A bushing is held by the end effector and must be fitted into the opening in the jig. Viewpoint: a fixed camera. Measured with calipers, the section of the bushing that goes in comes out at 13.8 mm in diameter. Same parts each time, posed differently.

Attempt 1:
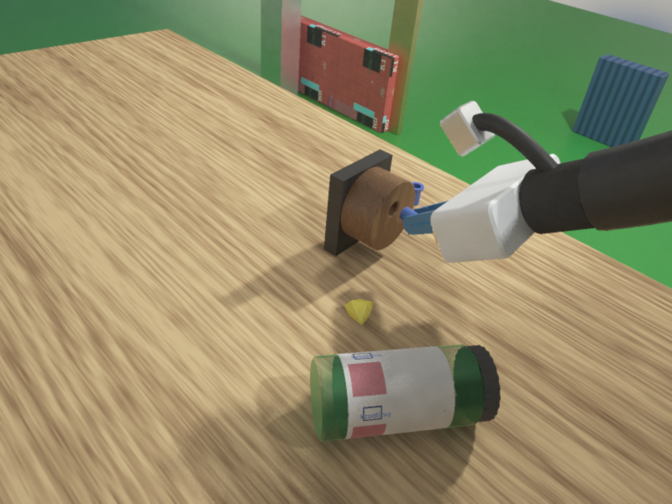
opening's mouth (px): (394, 209)
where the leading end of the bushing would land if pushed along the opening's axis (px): (395, 208)
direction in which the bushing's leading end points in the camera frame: [-0.65, -0.50, 0.57]

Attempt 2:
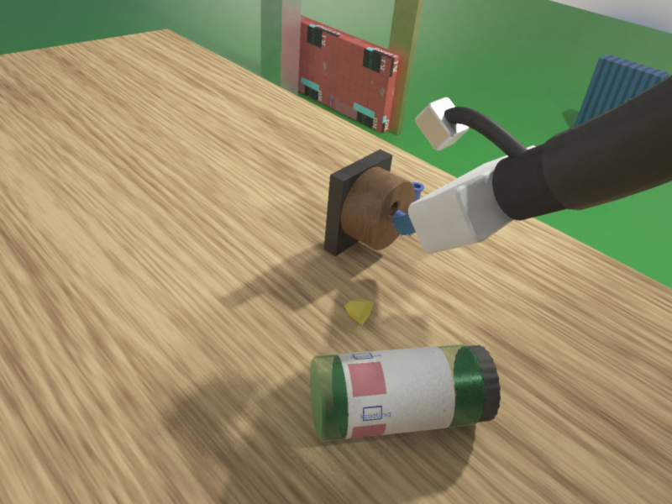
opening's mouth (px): (394, 209)
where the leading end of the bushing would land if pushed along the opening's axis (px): (393, 214)
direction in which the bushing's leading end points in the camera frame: [-0.81, -0.54, 0.23]

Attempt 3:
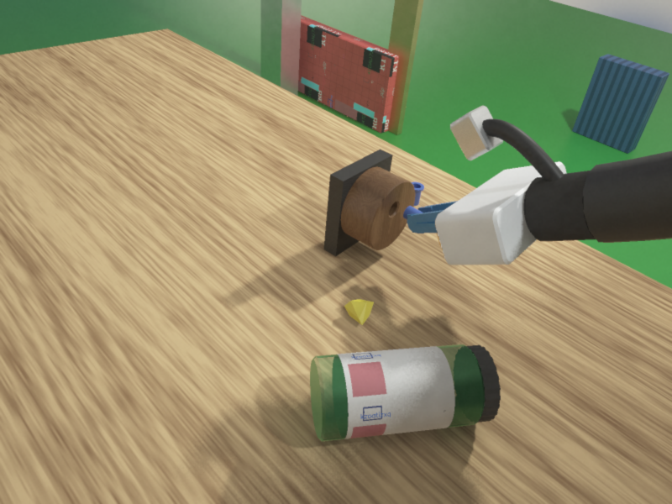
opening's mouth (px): (394, 209)
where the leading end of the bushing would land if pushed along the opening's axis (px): (398, 207)
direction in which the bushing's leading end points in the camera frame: [-0.69, -0.46, 0.55]

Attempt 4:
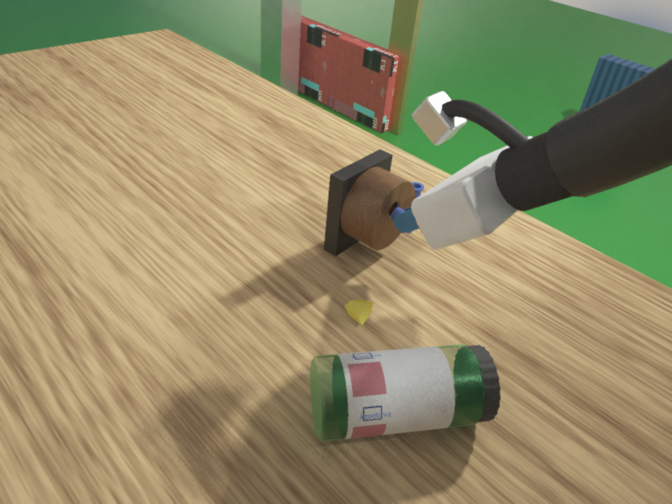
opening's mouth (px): (394, 209)
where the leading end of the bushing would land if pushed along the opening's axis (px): (393, 211)
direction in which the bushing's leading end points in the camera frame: [-0.74, -0.58, 0.35]

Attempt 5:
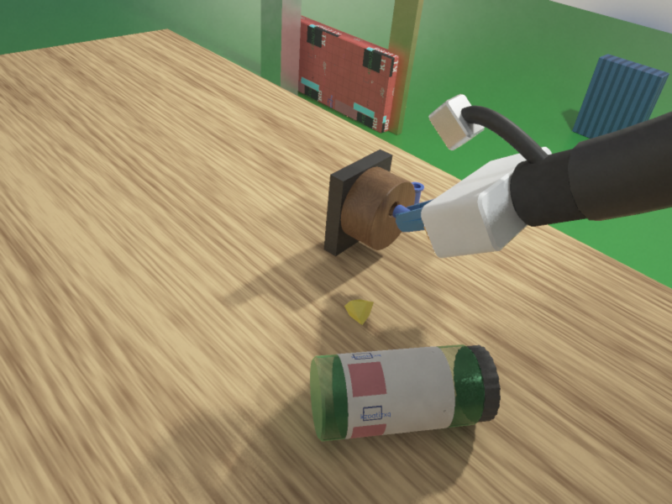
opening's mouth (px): (394, 209)
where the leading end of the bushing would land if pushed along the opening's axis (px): (391, 208)
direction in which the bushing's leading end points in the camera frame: [-0.67, -0.48, 0.57]

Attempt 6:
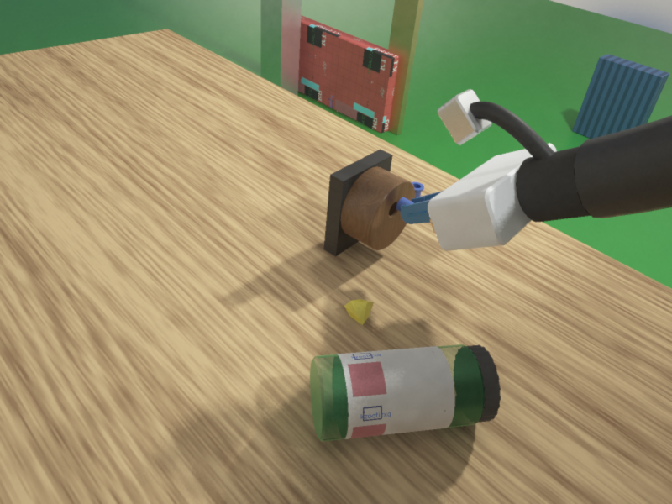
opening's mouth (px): (394, 209)
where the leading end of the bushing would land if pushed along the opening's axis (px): (397, 201)
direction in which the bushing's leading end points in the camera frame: [-0.76, -0.49, 0.43]

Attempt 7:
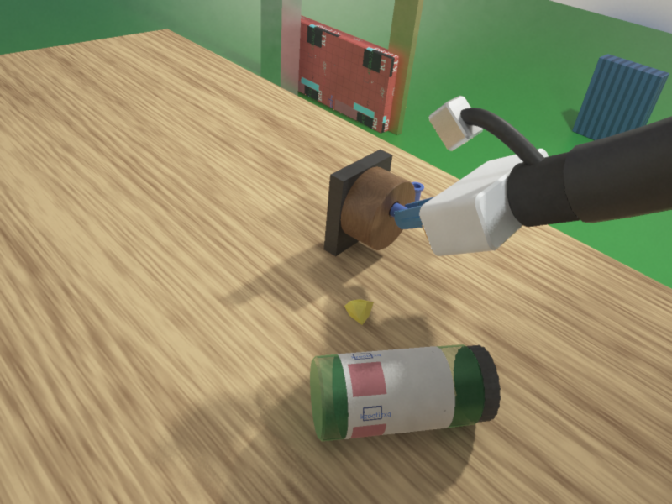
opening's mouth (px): (394, 209)
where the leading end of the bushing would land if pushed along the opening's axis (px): (394, 209)
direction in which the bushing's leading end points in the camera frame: [-0.76, -0.45, 0.47]
